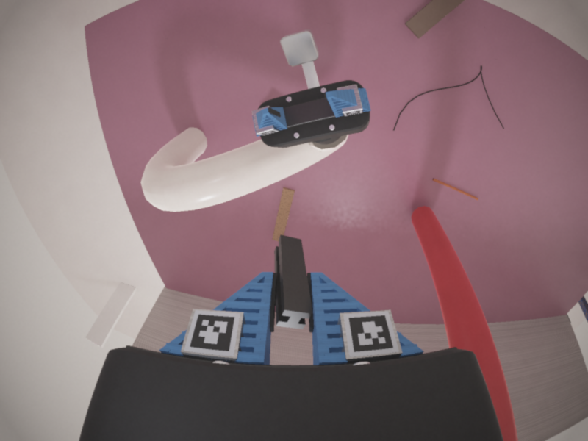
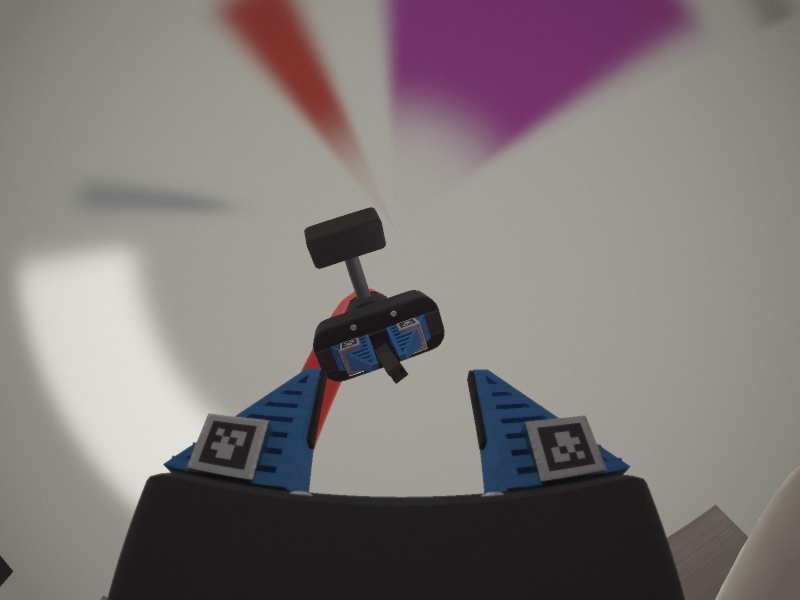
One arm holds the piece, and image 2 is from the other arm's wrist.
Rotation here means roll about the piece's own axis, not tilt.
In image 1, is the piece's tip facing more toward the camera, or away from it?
Away
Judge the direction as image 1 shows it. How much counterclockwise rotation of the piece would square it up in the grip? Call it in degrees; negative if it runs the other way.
18
